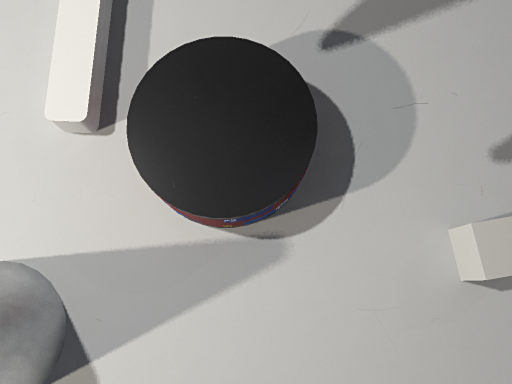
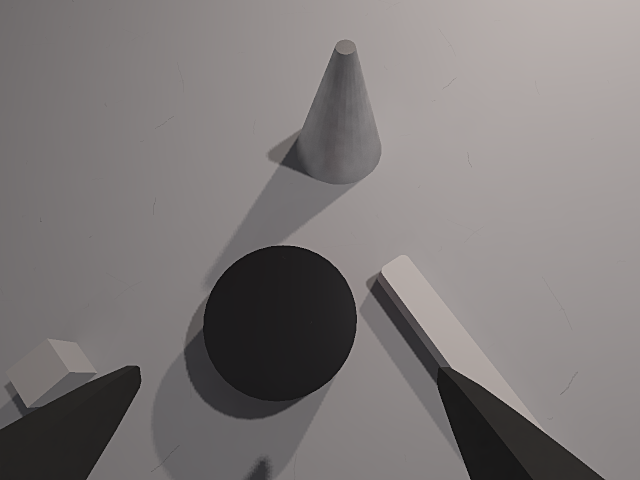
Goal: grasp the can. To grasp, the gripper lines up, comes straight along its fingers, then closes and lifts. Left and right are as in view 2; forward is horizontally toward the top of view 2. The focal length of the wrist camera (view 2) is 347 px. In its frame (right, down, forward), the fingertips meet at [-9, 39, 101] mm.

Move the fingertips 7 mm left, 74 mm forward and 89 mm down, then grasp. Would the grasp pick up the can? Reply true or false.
false

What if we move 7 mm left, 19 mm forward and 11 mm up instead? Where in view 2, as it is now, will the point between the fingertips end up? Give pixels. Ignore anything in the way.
[263, 301]

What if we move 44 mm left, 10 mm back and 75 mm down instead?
[210, 397]

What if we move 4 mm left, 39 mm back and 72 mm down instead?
[290, 472]

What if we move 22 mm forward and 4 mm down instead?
[293, 302]

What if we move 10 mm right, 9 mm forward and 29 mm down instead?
[321, 350]

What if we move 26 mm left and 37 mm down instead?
[231, 375]

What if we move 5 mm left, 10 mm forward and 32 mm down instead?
[285, 347]
